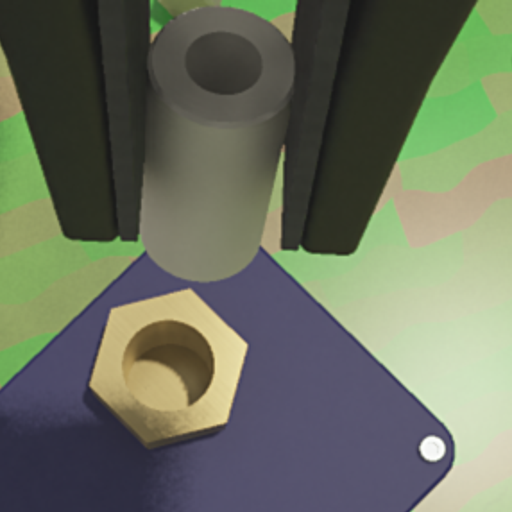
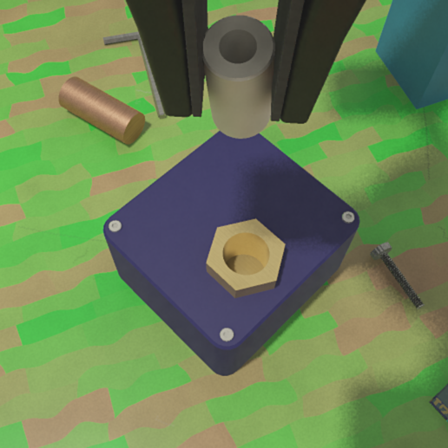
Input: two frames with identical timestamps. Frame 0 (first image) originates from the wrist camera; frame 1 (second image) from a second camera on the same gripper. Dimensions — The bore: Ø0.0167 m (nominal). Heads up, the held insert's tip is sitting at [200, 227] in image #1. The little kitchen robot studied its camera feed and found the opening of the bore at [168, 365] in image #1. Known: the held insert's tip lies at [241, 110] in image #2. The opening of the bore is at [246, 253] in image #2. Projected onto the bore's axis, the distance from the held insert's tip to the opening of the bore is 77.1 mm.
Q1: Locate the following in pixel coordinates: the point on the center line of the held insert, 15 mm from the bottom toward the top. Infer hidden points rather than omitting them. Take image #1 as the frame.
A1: [212, 147]

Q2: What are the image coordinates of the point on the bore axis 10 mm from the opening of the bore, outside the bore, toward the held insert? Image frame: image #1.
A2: [167, 352]

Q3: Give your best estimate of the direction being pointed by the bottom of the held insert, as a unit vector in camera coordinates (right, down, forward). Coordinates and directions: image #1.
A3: [-0.08, 0.36, 0.93]

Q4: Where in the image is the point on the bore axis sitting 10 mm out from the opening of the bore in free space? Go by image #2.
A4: [247, 240]

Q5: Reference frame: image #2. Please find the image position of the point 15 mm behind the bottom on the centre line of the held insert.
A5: [239, 79]

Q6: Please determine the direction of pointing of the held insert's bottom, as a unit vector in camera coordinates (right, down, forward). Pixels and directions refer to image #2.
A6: [0.03, 0.24, 0.97]

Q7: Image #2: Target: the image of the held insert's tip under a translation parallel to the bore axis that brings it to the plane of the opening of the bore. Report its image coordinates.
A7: [232, 250]

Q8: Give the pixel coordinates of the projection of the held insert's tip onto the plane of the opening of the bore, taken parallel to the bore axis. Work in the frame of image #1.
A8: [196, 370]

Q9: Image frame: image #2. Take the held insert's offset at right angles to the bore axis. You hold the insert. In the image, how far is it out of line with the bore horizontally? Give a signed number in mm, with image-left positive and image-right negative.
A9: +5.1 mm

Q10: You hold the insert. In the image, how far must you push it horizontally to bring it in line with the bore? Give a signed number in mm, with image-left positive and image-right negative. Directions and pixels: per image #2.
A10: -5.1 mm

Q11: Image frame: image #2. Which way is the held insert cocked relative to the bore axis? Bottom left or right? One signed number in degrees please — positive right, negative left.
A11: +3

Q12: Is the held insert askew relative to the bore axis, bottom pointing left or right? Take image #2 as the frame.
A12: right

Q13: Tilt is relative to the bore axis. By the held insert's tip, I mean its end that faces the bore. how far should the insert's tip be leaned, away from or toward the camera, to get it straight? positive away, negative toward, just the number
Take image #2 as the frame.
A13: -14°

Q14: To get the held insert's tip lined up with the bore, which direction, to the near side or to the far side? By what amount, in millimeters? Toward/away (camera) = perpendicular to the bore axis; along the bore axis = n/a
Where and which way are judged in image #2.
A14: 0.5 mm to the near side

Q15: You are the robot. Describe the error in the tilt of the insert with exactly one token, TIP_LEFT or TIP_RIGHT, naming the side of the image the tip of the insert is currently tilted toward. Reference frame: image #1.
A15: TIP_LEFT

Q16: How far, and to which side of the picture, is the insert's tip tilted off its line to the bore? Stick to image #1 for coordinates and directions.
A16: 4° to the left
